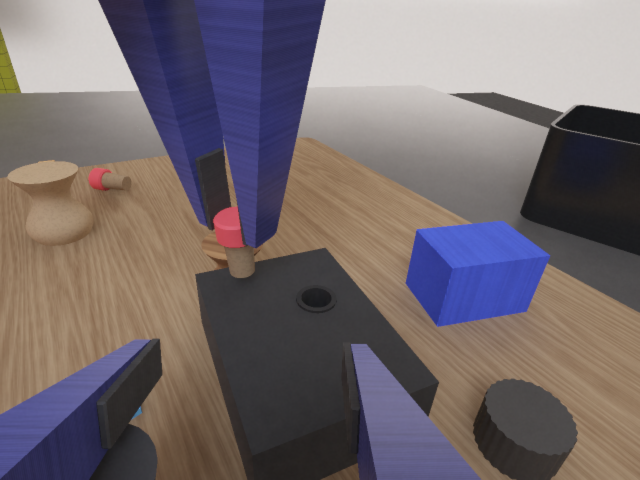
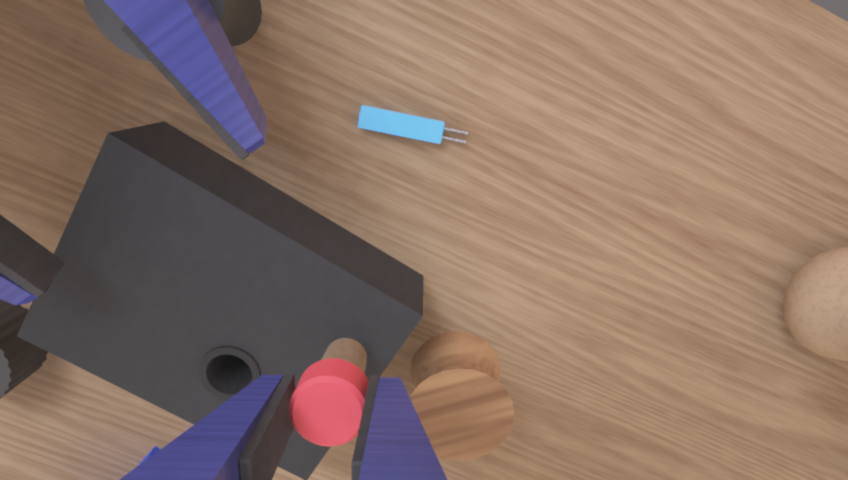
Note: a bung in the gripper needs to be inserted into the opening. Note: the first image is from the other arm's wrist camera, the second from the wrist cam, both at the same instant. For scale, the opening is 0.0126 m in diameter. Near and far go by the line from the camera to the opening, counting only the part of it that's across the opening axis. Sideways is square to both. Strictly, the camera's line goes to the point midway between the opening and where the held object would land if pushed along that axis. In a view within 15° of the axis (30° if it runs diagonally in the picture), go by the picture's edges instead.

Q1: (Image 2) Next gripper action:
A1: Swing the bung's tail end 2° right and 5° farther from the camera, pivoting on its leading end. Shift the bung 26.0 mm left and 21.9 mm farther from the camera. Then guide it straight in.

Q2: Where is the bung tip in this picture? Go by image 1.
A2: [242, 269]

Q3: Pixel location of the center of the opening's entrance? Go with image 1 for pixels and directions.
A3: [316, 297]

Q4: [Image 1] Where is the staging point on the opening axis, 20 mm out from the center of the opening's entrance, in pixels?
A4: [318, 257]

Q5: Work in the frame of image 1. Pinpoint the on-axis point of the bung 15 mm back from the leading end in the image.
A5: [238, 241]

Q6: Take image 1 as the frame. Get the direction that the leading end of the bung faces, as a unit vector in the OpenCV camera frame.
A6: [0.00, 0.81, 0.58]

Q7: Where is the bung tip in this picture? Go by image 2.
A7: [345, 357]

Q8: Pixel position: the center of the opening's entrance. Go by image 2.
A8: [229, 374]

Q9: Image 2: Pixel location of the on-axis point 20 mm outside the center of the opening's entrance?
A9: [199, 421]

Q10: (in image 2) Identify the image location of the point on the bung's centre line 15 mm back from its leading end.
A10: [336, 385]

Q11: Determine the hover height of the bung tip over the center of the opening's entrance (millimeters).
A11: 4.6

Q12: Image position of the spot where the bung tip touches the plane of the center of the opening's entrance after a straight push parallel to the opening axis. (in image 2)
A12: [348, 348]

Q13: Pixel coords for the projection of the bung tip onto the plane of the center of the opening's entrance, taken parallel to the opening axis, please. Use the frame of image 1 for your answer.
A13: [243, 278]
